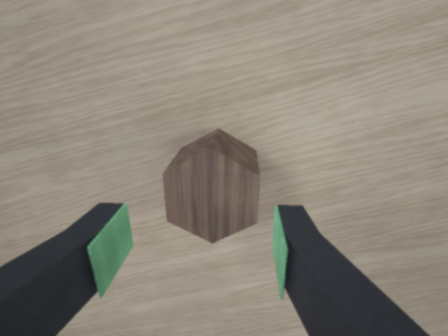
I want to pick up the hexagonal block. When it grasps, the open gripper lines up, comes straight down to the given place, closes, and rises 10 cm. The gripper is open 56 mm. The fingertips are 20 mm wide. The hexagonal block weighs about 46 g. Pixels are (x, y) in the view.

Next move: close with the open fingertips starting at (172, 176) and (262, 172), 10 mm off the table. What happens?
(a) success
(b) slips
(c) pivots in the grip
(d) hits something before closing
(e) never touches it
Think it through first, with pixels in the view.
Way in: clear.
The fingers overlap it by 27 mm from their tips.
Width at the pads: 49 mm
Once gripped, the pads press on it head-on.
Weight: about 46 g
Center of mass: (215, 182), 1 mm horizontally from the middle of where it's gripped
The pads can hold that.
Answer: a
